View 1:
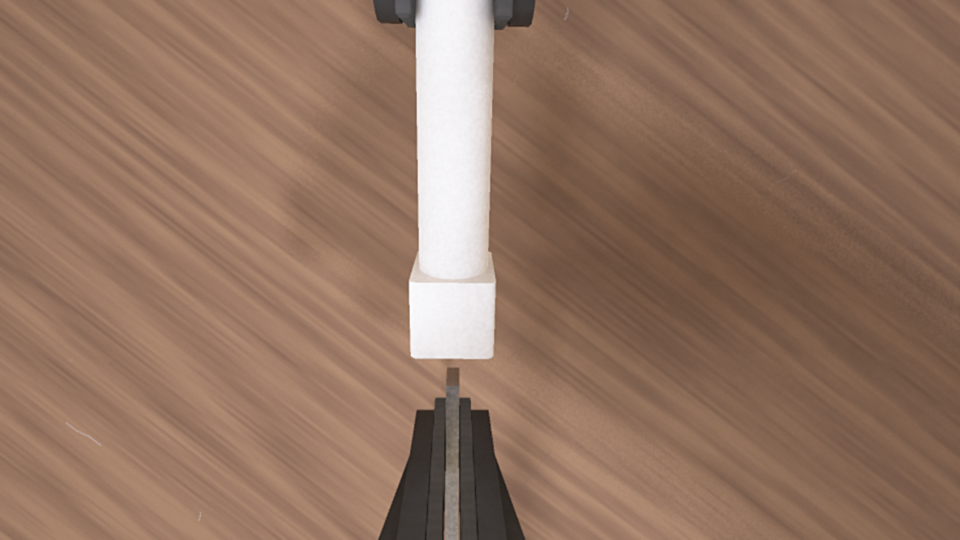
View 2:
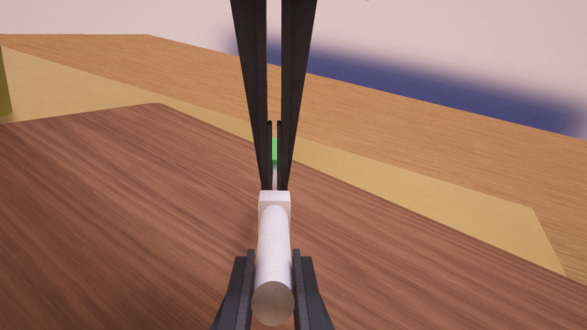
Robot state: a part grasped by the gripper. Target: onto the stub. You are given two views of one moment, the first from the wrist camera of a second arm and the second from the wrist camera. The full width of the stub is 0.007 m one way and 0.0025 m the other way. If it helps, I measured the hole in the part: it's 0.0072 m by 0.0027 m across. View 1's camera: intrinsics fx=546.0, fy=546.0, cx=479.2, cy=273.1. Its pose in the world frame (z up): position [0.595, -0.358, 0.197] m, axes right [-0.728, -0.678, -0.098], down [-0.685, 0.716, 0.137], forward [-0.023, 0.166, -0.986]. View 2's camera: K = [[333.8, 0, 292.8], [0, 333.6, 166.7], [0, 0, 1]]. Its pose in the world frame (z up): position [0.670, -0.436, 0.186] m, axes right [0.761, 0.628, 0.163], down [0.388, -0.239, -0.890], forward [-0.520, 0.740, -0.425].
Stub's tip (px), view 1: (452, 376)
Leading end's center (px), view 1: (453, 335)
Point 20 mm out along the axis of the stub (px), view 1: (453, 276)
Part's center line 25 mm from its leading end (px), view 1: (454, 201)
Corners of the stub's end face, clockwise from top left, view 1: (446, 367), (459, 367), (459, 386), (445, 385)
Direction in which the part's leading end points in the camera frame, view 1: [-0.02, 0.95, 0.32]
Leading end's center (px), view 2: (274, 208)
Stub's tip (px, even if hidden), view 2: (274, 202)
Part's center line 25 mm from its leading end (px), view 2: (274, 232)
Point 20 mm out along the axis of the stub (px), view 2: (274, 218)
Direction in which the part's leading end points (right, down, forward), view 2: [-0.05, -0.27, 0.96]
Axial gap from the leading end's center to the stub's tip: 8 mm
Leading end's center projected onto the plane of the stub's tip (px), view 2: (274, 202)
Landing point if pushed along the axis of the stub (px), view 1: (452, 376)

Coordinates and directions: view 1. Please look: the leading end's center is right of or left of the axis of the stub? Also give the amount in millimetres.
0 mm

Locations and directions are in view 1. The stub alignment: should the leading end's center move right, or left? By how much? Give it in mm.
0 mm

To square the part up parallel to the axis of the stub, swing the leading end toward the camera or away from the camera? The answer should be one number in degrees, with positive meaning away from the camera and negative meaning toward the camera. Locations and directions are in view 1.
0

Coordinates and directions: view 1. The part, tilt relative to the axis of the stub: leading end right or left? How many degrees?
0 degrees

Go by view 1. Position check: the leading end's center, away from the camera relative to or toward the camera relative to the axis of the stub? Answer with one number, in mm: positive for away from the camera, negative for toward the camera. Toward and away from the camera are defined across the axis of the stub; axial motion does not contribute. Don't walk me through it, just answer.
0

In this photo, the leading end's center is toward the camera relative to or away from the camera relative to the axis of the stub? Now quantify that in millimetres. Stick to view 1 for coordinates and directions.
0 mm

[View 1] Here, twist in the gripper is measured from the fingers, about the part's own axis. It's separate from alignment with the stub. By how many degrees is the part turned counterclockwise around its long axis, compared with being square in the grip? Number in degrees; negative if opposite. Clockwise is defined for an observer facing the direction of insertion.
0
